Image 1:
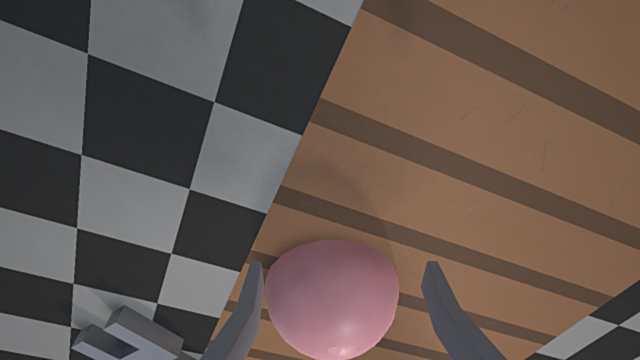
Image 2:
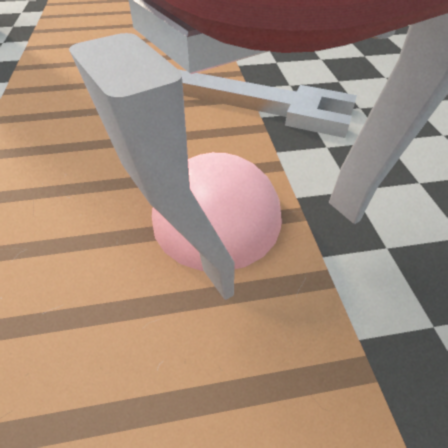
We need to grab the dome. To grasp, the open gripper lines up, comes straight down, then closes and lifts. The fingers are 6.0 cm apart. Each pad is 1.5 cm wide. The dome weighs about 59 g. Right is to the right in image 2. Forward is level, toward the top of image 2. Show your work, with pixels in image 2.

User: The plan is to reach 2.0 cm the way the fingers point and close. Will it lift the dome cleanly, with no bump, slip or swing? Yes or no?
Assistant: Open fingertips: (222, 305) and (329, 241)
Their height above the table: 1.8 cm
Way in: clear.
Between the pads: nothing. They close 1.6 cm to the side of it.
Answer: No
